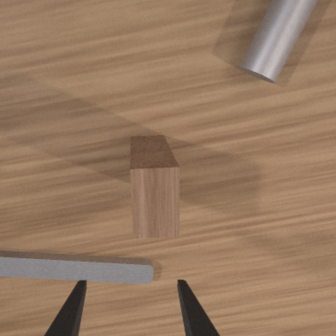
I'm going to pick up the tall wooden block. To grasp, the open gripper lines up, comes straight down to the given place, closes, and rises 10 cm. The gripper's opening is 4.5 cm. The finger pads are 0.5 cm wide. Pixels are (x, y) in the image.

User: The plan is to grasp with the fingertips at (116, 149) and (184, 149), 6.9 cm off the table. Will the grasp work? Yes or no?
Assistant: Yes
